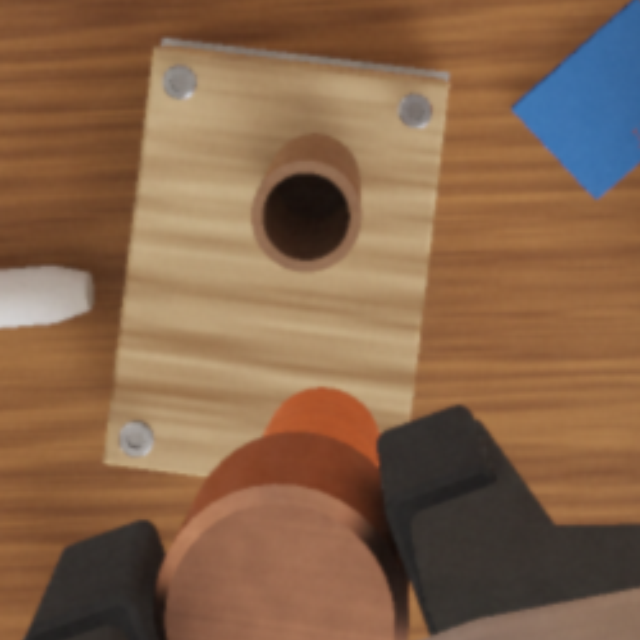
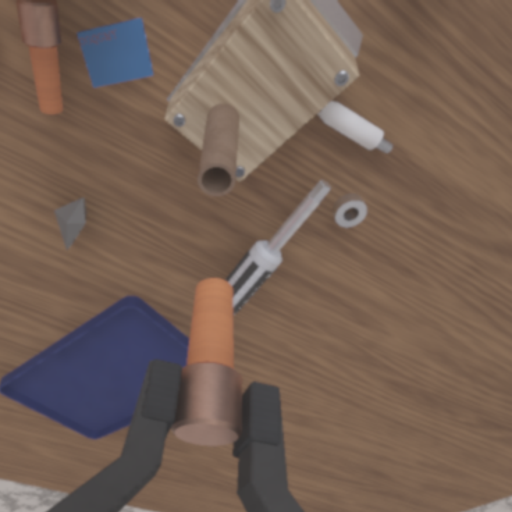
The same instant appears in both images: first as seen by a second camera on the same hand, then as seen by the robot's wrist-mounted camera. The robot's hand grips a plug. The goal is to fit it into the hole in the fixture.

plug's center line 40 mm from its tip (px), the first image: [287, 589]
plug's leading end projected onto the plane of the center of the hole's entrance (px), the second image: [226, 153]
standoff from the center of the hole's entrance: 73.2 mm
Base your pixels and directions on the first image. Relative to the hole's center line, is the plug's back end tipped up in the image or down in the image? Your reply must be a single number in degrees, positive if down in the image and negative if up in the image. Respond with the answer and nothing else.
-1
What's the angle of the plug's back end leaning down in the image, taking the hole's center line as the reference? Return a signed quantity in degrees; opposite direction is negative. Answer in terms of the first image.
-1
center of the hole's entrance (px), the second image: [216, 180]
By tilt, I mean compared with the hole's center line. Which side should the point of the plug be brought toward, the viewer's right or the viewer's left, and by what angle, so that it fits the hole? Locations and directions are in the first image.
The viewer's left, 3°
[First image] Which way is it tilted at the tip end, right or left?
right
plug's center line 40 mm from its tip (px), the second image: [207, 412]
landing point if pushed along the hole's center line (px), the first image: [333, 303]
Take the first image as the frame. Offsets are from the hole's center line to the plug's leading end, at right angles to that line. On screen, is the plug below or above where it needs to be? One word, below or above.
below
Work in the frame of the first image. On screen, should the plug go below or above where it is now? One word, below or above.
above
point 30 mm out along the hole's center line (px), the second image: [211, 227]
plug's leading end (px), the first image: [323, 445]
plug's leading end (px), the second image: [214, 290]
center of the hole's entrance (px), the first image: [306, 216]
